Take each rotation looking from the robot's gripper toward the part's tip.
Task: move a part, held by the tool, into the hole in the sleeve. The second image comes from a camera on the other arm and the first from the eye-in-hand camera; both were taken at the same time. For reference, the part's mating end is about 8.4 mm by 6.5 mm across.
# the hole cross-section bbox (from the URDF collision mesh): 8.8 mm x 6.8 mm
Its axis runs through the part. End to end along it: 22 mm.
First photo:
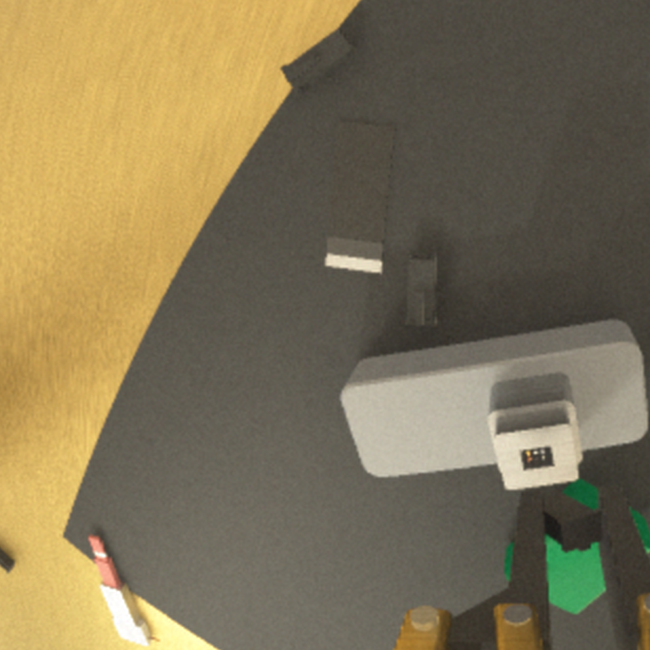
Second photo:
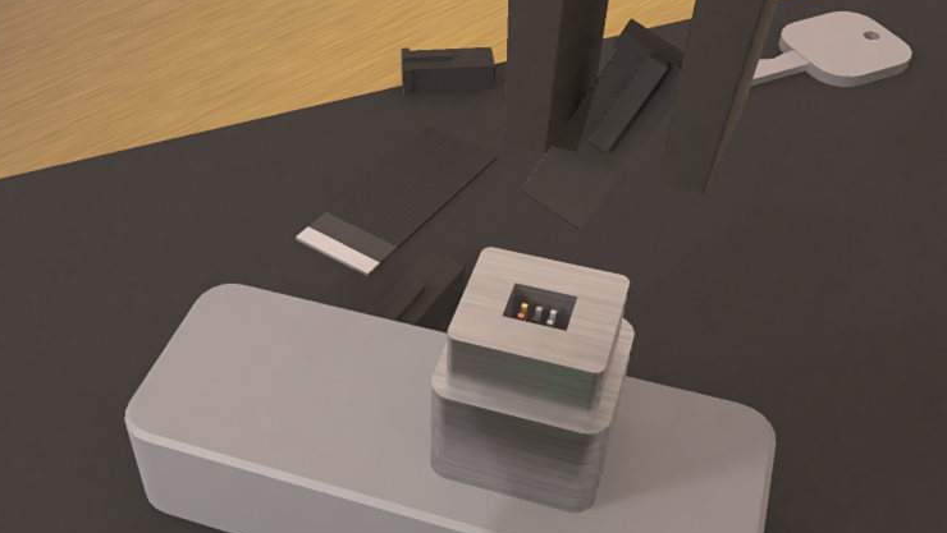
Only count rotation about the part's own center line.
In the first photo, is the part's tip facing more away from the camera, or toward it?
Away
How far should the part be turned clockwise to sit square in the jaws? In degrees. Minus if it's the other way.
6.7
